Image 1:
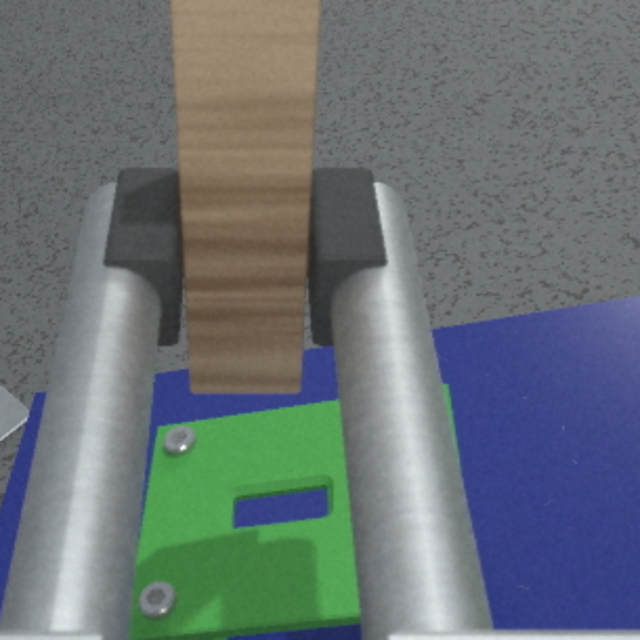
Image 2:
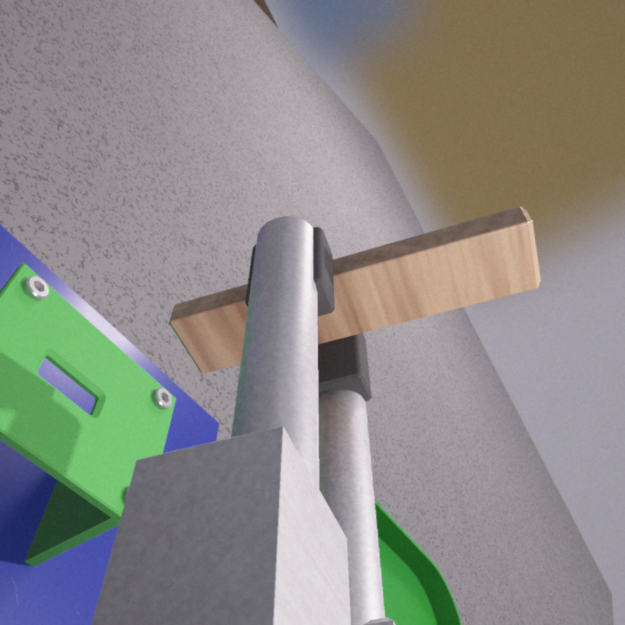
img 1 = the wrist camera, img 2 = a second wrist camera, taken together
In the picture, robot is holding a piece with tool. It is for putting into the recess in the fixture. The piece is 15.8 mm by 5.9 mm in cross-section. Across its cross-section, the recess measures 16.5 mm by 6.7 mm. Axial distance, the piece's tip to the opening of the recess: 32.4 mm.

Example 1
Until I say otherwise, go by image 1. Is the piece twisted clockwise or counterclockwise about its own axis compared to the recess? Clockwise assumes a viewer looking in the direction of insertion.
counterclockwise
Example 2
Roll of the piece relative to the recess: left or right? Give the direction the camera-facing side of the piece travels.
right
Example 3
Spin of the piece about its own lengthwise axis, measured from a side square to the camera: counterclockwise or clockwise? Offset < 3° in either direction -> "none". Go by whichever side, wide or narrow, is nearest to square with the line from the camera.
none
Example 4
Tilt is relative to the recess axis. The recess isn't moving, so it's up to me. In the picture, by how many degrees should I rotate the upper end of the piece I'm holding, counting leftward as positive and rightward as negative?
14°
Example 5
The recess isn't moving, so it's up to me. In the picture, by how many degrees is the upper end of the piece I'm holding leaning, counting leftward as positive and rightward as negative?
-14°
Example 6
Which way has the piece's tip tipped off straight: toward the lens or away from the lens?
Away from the lens, by 7°.
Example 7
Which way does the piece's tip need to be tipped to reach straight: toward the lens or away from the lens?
Toward the lens, by 7°.
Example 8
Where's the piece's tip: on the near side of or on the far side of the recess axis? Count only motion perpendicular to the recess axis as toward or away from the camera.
near side
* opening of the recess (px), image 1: (277, 502)
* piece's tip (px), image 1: (245, 382)
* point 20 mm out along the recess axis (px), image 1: (246, 422)
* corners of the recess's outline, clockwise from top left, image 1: (231, 492), (326, 479), (326, 512), (229, 524)
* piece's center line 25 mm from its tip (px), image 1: (245, 249)
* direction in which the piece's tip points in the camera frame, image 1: [0.00, 0.78, 0.63]
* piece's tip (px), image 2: (185, 340)
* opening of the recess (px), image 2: (72, 383)
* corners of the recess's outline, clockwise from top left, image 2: (50, 351), (102, 395), (95, 414), (39, 370)
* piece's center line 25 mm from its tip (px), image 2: (296, 310)
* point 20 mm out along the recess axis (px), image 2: (135, 344)
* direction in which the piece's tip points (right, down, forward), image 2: [-0.95, 0.25, 0.20]
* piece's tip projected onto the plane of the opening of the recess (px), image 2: (79, 404)
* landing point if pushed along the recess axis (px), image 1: (298, 518)
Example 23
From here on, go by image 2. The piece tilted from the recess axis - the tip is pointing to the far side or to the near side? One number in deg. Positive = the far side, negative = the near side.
-5
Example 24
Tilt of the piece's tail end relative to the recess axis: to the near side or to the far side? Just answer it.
far side
